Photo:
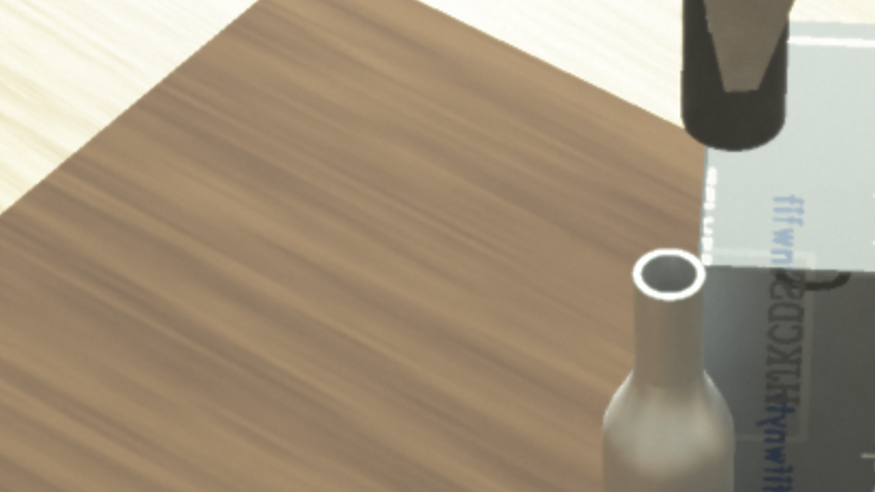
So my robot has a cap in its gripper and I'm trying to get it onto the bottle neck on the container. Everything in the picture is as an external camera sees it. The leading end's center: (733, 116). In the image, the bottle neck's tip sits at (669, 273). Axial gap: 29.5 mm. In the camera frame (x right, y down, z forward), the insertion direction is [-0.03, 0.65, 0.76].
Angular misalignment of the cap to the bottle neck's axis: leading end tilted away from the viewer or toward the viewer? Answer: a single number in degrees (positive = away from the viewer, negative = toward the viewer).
+2
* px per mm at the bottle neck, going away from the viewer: 5.0
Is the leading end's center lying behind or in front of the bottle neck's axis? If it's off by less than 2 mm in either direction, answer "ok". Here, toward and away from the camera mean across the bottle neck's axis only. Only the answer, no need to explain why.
ok
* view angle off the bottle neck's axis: 45 degrees
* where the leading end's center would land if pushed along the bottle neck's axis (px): (729, 272)
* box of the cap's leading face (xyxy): [680, 80, 785, 153]
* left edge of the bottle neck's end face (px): (633, 273)
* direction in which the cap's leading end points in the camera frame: [-0.04, 0.63, 0.77]
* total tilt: 2 degrees
